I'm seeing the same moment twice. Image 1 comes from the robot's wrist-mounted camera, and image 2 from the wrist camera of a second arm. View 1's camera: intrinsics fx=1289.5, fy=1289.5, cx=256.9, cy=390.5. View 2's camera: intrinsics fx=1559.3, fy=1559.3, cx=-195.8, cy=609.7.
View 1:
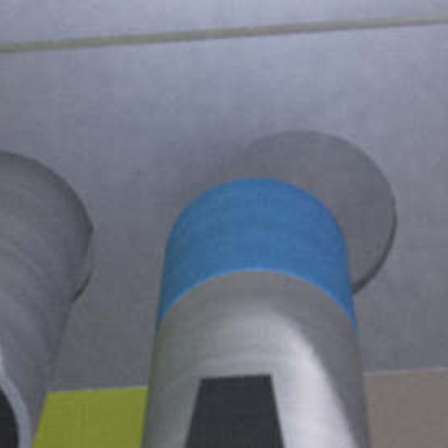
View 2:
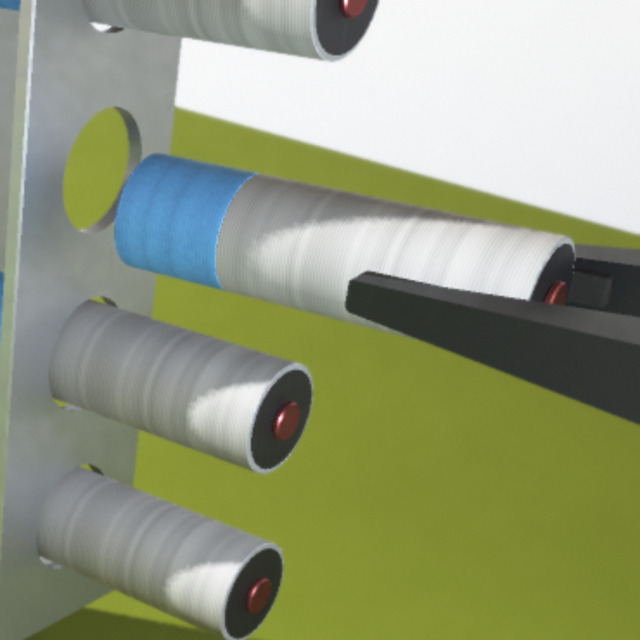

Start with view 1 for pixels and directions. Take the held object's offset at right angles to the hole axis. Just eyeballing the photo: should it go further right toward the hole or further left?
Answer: It should go further right.
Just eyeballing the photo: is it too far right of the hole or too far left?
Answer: It's too far left.
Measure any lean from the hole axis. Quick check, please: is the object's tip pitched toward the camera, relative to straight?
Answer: Yes
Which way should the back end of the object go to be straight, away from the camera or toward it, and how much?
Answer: Toward the camera, 5.3 degrees.
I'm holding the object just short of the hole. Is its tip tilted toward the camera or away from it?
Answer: Toward the camera.
